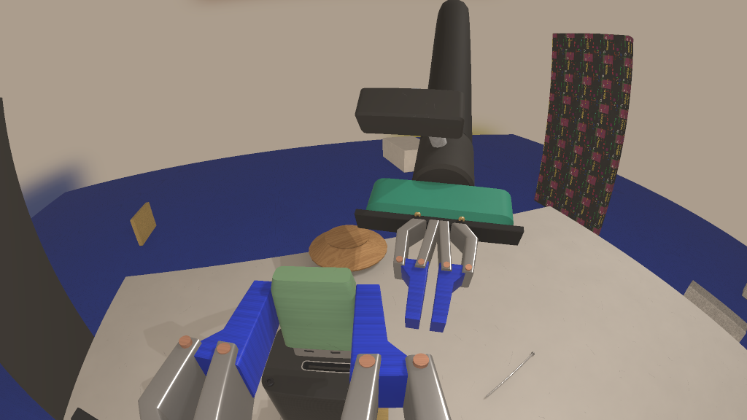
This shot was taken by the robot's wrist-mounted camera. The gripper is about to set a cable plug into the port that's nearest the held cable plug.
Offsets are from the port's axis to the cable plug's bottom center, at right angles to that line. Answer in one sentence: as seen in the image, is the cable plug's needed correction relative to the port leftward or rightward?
Its needed correction is rightward.
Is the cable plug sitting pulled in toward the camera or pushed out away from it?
Pulled in toward the camera, 2.1 mm.
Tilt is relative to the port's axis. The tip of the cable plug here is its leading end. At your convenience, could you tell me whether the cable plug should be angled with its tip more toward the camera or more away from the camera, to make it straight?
Away
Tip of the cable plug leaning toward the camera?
Yes
